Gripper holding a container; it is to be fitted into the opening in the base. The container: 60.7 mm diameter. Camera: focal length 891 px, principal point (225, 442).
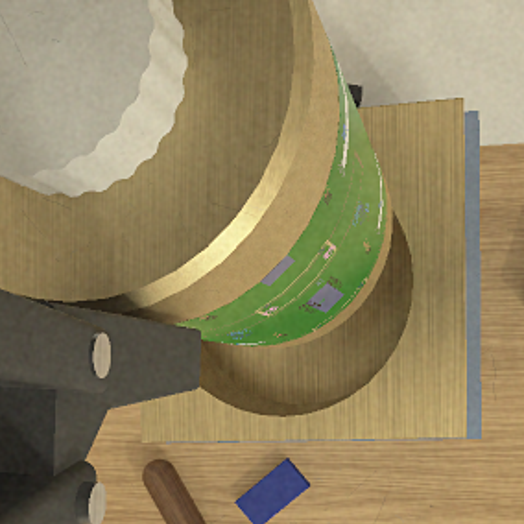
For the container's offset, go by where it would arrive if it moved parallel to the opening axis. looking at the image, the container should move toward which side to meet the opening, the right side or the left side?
the right side

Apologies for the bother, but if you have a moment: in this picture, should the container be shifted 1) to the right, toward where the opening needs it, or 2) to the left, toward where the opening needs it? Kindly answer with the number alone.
1

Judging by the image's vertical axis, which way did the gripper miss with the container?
Up

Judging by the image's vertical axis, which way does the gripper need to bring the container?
Down

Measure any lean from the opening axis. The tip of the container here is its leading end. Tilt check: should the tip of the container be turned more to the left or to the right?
left

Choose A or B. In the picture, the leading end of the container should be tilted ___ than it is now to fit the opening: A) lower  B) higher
B

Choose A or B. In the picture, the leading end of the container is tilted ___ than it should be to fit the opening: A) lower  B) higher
A
